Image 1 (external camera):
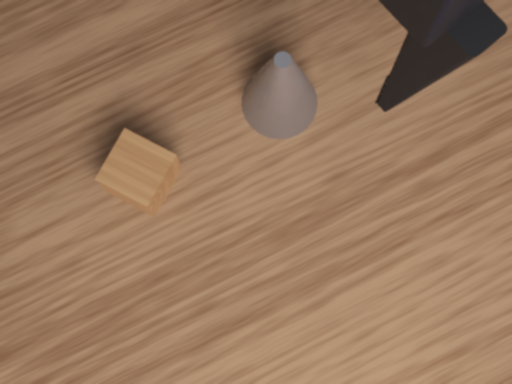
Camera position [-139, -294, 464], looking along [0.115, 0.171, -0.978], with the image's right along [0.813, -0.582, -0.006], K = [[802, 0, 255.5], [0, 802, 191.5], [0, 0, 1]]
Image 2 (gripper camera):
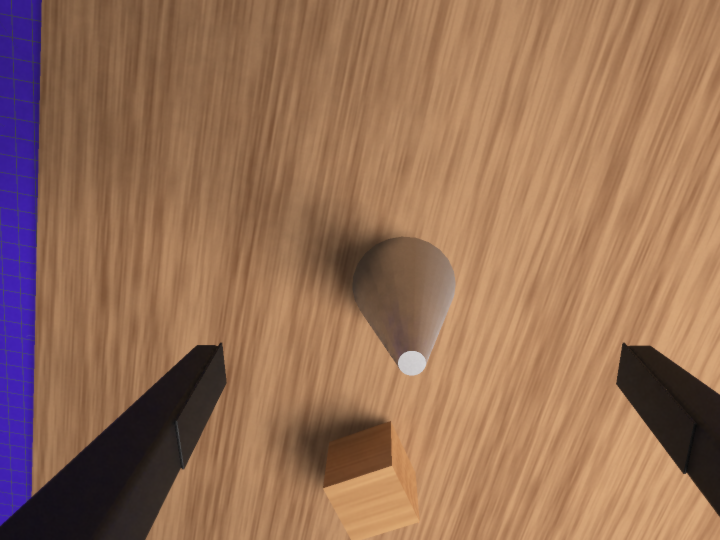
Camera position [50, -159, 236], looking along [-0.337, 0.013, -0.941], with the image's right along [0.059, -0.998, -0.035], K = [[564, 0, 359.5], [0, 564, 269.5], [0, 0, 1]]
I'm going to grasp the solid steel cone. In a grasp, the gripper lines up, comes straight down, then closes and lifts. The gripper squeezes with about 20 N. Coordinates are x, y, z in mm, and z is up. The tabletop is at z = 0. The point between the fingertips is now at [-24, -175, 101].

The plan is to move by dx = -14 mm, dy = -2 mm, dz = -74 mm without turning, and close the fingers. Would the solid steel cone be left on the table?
No.

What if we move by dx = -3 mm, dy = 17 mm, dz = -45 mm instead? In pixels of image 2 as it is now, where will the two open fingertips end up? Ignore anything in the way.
[210, 302] and [515, 302]

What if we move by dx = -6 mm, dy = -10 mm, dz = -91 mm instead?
[302, 272] and [552, 271]
